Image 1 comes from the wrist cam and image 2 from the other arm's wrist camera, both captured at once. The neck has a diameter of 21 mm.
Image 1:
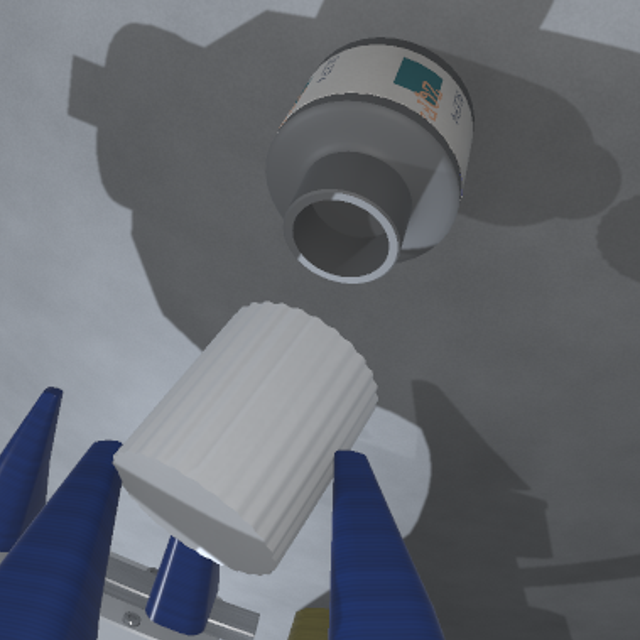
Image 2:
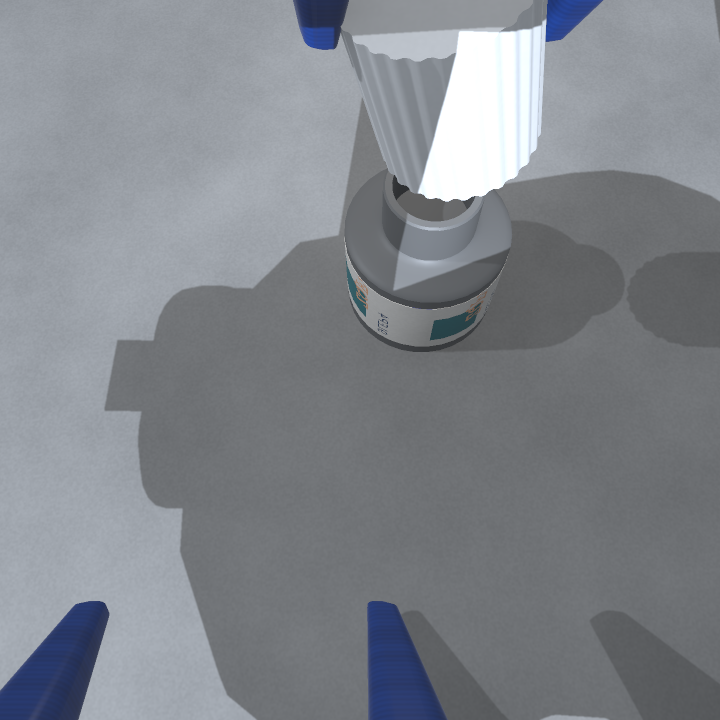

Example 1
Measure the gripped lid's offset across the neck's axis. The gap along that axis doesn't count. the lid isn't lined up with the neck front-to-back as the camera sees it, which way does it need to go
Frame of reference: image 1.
forward, toward the camera
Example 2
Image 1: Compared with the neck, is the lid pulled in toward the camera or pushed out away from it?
Pushed out
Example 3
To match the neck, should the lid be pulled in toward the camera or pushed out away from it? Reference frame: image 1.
Pulled in
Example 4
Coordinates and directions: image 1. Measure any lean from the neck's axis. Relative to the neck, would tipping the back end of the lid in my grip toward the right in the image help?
Yes
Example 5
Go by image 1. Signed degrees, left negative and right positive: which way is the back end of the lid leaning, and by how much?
-13°
